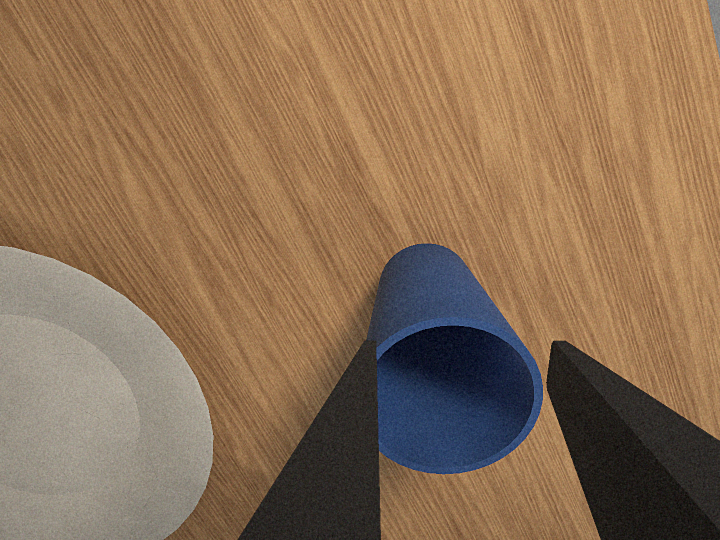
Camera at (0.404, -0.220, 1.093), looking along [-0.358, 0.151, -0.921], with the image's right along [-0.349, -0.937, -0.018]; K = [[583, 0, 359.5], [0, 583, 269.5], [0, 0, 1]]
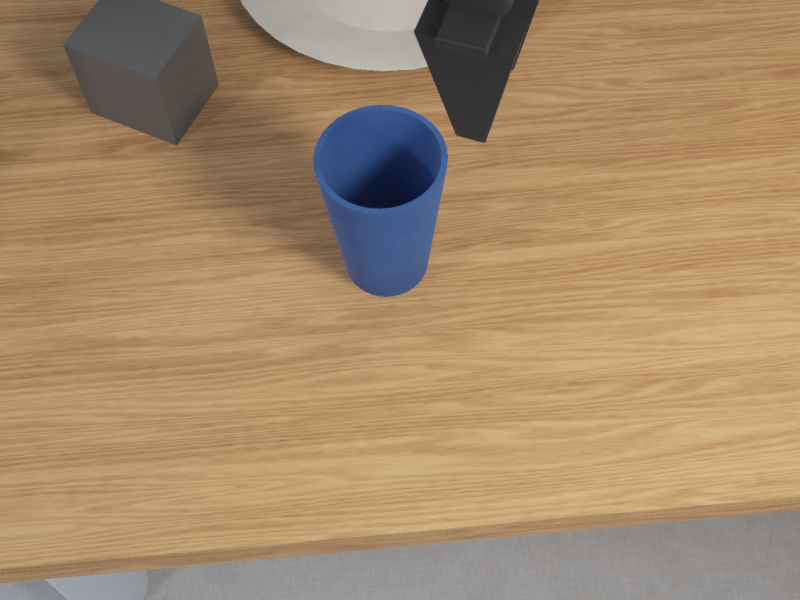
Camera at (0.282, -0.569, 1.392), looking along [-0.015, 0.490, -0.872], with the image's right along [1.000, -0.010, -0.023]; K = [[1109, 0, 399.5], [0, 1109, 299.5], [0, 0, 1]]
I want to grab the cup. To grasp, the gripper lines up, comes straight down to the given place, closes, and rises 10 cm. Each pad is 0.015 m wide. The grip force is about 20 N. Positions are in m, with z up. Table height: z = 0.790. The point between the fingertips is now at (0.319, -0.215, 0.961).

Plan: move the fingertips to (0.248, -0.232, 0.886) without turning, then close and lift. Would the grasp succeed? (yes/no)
yes

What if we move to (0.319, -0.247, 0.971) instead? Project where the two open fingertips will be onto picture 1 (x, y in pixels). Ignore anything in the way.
(503, 345) and (694, 345)

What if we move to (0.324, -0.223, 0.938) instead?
(396, 297) and (551, 297)

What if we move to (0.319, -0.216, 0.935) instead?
(380, 315) and (529, 314)

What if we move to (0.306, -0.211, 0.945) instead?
(379, 371) and (532, 371)
